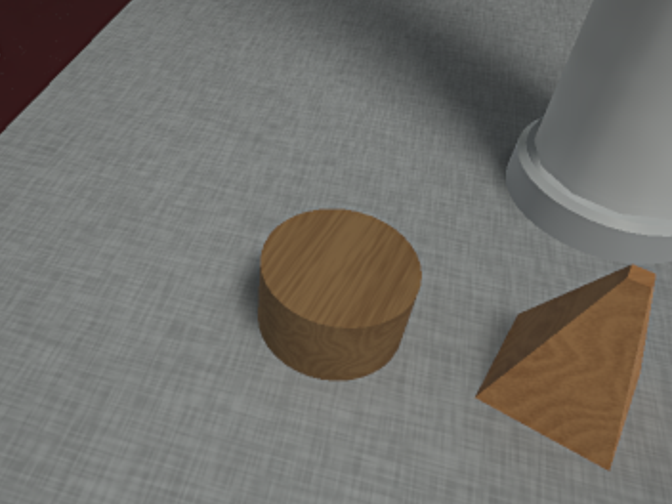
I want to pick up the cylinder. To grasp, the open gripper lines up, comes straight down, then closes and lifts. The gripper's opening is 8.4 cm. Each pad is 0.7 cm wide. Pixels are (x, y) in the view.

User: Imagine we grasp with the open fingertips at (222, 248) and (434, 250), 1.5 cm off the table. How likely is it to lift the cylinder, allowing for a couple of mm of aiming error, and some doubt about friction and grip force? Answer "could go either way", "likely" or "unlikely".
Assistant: could go either way
